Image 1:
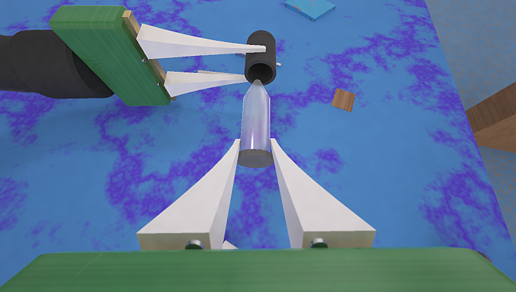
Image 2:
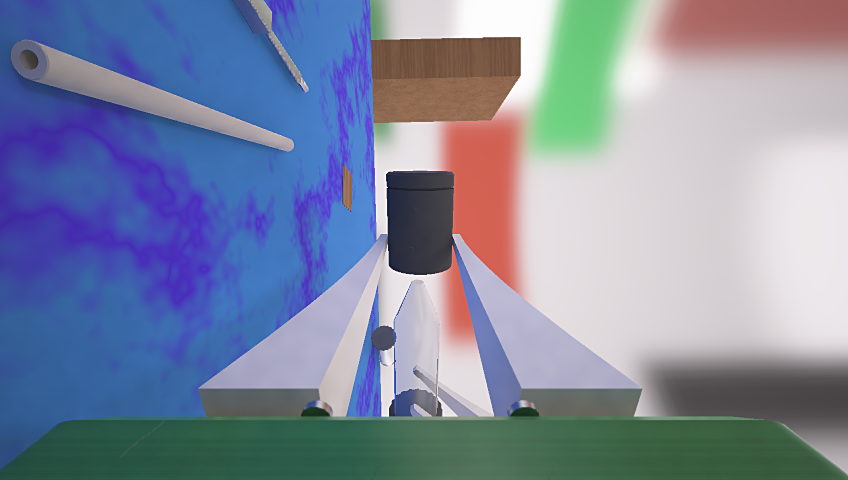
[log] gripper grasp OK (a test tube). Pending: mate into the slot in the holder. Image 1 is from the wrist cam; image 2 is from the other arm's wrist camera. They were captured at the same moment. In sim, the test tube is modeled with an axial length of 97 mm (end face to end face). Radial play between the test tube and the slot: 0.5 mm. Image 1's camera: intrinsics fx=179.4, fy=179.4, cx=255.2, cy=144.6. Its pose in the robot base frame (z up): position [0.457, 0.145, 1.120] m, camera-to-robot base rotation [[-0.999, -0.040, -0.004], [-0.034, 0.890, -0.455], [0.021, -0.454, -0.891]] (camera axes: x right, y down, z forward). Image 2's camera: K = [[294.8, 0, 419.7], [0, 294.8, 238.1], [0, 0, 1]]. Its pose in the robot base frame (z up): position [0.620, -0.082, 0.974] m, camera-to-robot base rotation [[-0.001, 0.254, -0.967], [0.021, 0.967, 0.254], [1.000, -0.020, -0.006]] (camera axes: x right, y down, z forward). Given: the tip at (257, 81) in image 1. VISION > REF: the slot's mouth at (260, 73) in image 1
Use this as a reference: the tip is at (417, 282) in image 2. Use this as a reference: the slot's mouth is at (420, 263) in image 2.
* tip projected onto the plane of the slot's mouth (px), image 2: (417, 264)

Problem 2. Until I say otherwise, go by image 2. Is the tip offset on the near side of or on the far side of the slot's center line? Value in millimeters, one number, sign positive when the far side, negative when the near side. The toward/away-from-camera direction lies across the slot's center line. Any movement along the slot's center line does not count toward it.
-2.9

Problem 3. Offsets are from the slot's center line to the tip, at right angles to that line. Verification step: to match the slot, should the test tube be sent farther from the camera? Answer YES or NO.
YES
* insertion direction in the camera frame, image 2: [0.00, -0.97, -0.25]
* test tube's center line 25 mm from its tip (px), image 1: (256, 99)
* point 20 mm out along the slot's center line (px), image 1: (259, 87)

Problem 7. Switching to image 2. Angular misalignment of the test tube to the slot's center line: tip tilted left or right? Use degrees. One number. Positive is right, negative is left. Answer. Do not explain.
1
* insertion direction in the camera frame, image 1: [0.03, -0.90, 0.44]
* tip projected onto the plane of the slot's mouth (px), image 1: (257, 74)
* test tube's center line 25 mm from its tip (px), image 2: (417, 319)
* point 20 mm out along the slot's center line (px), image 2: (420, 294)
